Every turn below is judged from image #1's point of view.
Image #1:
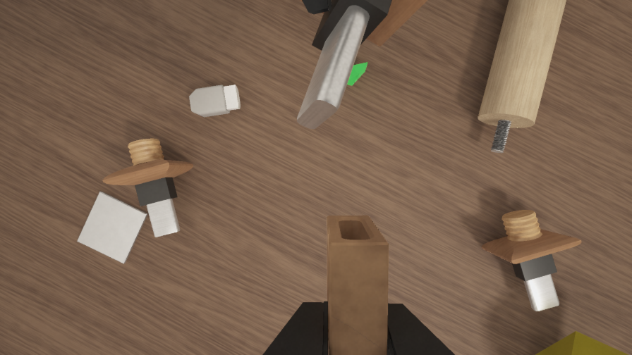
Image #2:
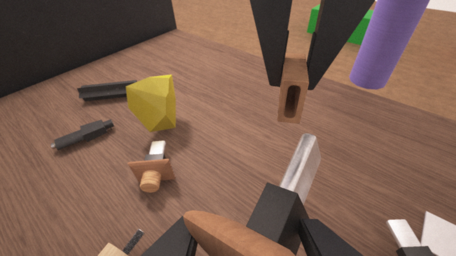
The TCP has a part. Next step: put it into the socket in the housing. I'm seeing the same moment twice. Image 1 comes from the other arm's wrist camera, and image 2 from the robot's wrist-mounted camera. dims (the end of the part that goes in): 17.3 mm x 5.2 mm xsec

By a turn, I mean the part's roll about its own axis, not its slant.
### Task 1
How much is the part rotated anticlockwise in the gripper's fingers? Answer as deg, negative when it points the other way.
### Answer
-27
